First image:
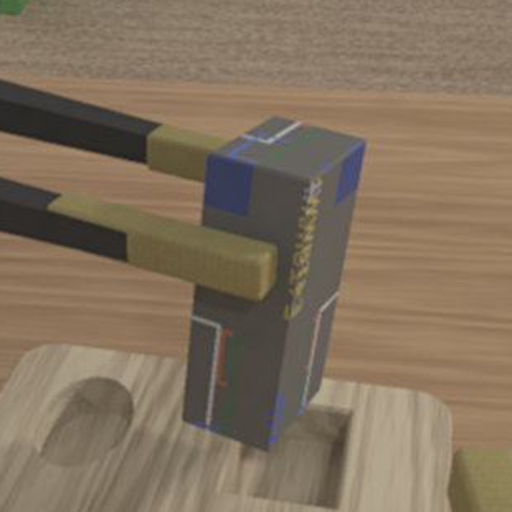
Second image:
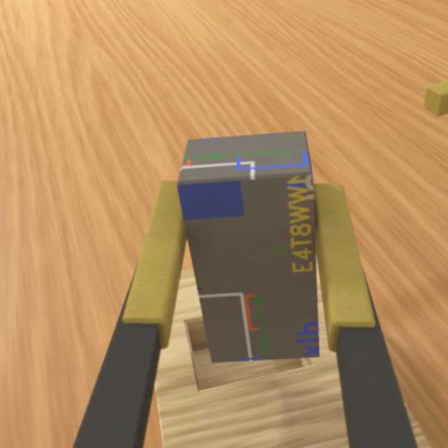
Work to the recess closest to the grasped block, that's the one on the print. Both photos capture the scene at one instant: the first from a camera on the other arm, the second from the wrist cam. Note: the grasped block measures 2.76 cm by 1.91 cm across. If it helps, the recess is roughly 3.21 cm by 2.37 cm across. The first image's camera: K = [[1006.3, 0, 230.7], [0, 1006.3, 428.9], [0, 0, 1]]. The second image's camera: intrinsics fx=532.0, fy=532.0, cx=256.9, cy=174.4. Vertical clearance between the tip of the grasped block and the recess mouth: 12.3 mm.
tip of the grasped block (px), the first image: (253, 406)
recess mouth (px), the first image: (288, 448)
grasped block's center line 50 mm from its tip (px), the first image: (286, 173)
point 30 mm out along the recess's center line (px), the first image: (298, 332)
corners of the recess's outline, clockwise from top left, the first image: (247, 397), (350, 411), (335, 506), (220, 489)
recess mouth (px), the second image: (247, 341)
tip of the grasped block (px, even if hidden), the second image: (265, 332)
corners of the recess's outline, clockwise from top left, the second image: (186, 321), (287, 302), (313, 363), (200, 388)
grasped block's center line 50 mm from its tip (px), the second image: (247, 175)
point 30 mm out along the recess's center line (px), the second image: (248, 266)
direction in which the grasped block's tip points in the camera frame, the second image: [0.09, 0.85, 0.52]
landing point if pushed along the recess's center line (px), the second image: (263, 361)
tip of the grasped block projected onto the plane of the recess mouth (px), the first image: (250, 451)

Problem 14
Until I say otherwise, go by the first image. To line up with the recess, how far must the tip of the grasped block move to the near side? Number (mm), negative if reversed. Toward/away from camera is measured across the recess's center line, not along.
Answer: -1.9

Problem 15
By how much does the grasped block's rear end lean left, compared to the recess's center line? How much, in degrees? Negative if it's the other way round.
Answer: -4.2

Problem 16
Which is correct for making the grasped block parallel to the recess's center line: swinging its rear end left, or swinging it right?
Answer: left

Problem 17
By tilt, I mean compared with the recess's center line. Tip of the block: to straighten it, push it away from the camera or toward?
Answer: Away

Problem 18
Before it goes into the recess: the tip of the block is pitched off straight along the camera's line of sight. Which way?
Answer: Toward the lens

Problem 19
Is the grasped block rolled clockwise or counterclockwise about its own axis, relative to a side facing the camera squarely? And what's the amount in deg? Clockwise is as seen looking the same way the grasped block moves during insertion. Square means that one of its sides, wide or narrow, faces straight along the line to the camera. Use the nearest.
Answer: clockwise, 20.3°

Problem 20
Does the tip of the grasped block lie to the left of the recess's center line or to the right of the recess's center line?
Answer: left

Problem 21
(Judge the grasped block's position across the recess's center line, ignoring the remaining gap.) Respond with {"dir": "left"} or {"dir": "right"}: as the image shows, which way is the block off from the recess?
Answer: {"dir": "left"}

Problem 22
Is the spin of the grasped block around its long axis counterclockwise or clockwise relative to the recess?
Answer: clockwise

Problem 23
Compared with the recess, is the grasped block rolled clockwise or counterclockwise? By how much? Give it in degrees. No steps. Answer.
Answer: clockwise, 15.6°
